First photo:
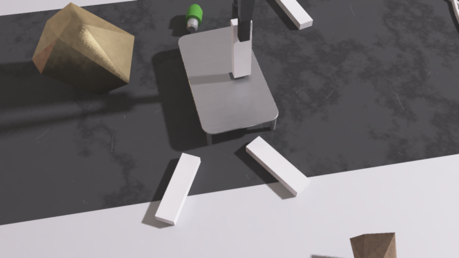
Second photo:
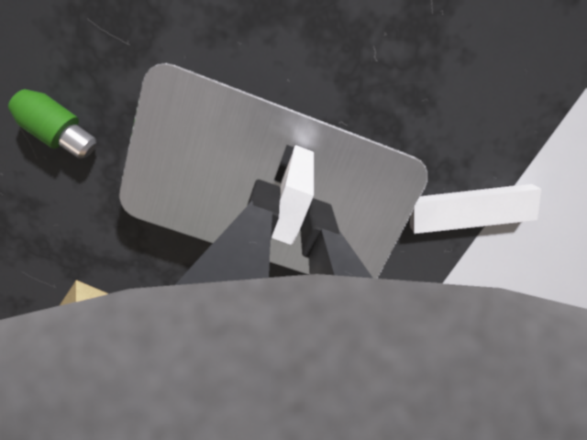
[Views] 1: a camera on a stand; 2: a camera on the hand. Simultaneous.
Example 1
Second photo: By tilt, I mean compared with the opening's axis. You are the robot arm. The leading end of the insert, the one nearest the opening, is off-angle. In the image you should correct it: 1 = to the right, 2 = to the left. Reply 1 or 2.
2
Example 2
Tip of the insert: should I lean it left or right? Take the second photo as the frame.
Left.
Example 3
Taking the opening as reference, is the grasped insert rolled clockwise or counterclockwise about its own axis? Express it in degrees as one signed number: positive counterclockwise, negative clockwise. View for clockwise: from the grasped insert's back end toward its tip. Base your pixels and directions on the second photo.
0.0
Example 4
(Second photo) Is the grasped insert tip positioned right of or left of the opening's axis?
Right
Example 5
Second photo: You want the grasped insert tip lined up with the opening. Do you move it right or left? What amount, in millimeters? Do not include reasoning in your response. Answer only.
Left, 4 mm
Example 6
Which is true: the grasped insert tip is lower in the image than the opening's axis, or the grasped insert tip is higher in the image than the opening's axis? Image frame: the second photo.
Higher
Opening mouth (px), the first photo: (238, 74)
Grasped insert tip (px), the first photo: (241, 73)
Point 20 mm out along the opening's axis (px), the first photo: (238, 60)
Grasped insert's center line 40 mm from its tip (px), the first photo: (241, 43)
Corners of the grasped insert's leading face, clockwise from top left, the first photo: (232, 72), (248, 68), (250, 74), (234, 78)
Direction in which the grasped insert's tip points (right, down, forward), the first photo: [0.02, 0.59, 0.80]
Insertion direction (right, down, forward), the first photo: [0.01, 0.56, 0.83]
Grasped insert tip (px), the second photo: (297, 166)
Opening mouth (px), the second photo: (289, 166)
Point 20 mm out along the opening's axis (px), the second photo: (289, 177)
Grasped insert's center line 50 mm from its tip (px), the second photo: (292, 199)
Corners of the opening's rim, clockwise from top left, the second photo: (286, 144), (306, 151), (292, 187), (273, 180)
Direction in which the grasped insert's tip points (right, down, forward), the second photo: [0.05, -0.36, 0.93]
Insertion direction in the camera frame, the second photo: [0.00, -0.37, 0.93]
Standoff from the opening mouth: 4 mm
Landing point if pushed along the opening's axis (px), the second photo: (297, 164)
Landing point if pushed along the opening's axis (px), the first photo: (241, 76)
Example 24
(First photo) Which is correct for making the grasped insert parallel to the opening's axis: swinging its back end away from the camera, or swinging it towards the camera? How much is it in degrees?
Towards, 2.5°
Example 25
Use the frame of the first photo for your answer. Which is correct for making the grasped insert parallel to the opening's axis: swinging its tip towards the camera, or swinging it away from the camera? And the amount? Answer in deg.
Away, 2.5°
